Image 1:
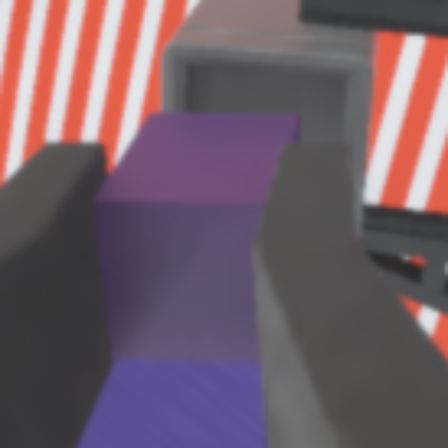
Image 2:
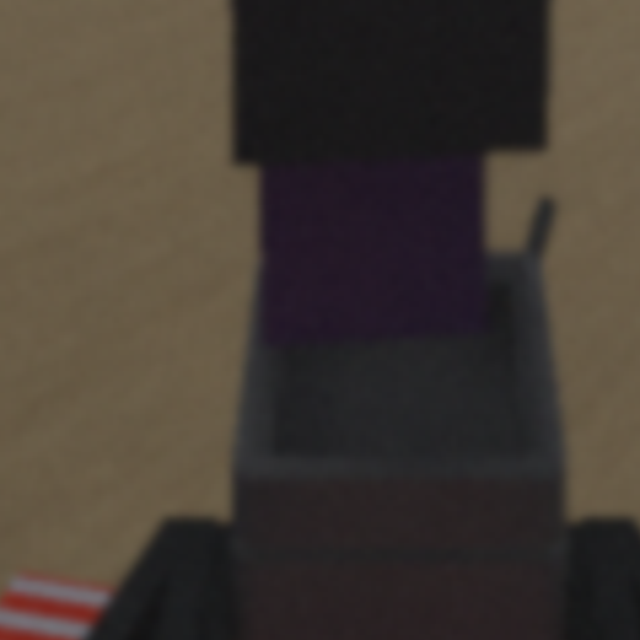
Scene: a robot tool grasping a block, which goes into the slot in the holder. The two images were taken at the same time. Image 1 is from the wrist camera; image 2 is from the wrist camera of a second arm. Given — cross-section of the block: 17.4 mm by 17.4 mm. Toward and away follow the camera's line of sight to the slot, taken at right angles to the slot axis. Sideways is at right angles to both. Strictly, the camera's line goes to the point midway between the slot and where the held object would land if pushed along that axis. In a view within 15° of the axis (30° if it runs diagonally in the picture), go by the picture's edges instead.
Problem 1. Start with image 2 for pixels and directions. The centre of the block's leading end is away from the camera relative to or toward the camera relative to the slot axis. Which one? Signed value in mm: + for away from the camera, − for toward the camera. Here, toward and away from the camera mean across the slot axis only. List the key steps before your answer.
Image 2: leading end at x=367, y=264, slot at x=399, y=349
Image 1: leading end at x=227, y=183, slot at x=261, y=149
Let g be the gap along the axis, d the offset away from image 2's camera, and s the offset to the right in image 2
s ≈ -2.6 mm
In image 2 it looks 6.0 mm out along the axis: 0.78 g + 0.62 d + 0.01 s = 6.0
In image 1 it looks -2.4 mm across the axis (right is positive): -0.96 d - 0.28 s = -2.4
Solving: g = 5.1 mm, d = 3.3 mm
Final answer: 3.3

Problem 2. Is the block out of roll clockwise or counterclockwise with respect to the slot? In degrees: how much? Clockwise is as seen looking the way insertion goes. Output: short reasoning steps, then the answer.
Across its leading end, its midline runs from x=260, y=270 to x=472, y=258
Matched to the slot, that would run from x=261, y=264 to x=473, y=264
So it's rolled about 5° counterclockwise
Final answer: counterclockwise, 5°
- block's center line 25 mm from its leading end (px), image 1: x=190, y=281
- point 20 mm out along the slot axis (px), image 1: x=238, y=217
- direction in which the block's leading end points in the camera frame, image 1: [0.00, -0.29, 0.96]
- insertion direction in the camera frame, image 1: [0.00, -0.29, 0.96]
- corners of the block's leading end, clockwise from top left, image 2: x=260, y=202, x=459, y=192, x=486, y=334, x=260, y=347
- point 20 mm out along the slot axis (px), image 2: x=399, y=117
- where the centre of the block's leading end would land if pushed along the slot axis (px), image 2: x=367, y=320
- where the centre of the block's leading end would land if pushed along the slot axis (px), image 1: x=234, y=167

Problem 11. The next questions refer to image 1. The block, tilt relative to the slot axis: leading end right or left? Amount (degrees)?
0°
